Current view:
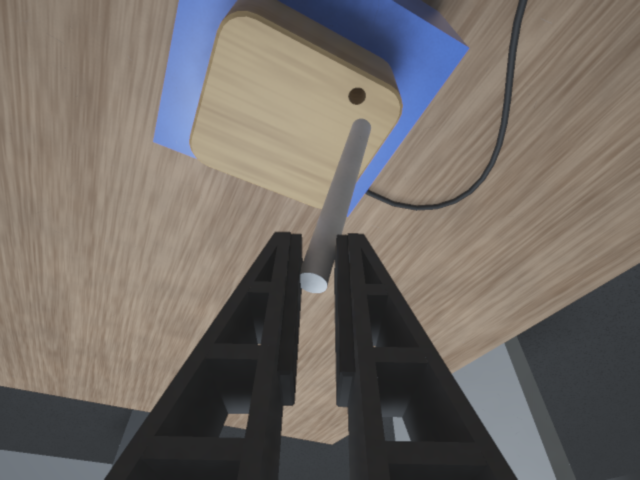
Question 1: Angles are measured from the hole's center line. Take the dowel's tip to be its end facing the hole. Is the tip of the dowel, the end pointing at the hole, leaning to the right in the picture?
Yes
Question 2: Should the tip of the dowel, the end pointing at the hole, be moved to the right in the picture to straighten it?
No
